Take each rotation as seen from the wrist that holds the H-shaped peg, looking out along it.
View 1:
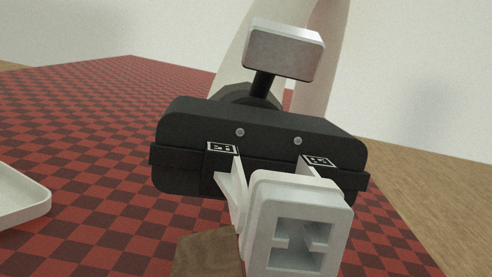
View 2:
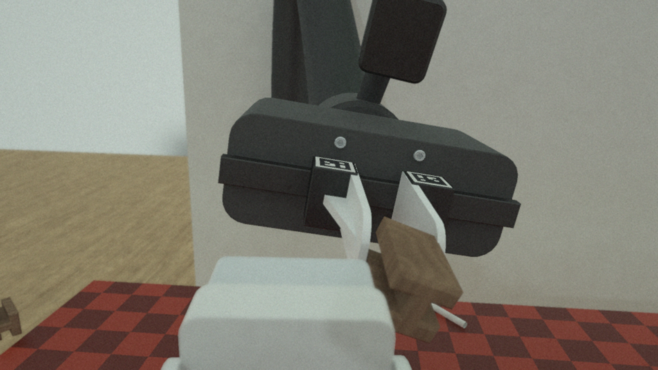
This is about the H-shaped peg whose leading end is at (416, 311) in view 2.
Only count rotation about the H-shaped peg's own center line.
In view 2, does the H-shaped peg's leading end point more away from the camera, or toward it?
toward

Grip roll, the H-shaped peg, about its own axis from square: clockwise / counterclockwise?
counterclockwise
